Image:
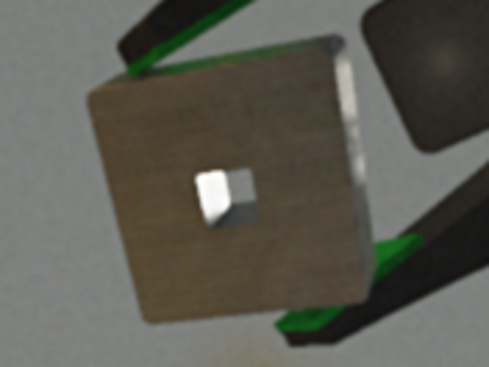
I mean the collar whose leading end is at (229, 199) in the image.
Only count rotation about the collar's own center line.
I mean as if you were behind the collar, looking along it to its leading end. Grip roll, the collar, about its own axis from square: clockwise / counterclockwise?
counterclockwise
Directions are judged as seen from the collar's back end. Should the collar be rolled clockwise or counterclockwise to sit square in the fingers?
clockwise
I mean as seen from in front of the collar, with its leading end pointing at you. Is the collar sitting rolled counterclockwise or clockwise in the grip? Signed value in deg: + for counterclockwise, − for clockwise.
-19.4
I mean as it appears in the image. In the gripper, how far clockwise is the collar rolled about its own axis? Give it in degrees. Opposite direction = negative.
19.4
